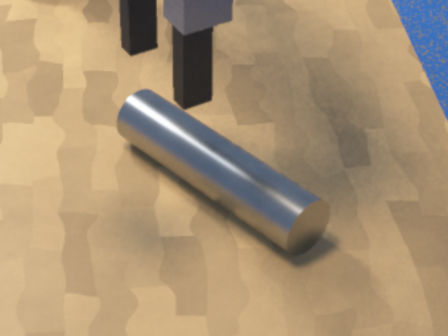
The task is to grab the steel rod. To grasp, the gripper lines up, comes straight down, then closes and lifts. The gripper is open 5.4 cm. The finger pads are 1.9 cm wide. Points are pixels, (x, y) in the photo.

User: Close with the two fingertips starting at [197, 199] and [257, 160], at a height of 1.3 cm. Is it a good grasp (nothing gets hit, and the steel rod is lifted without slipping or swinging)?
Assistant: Yes.
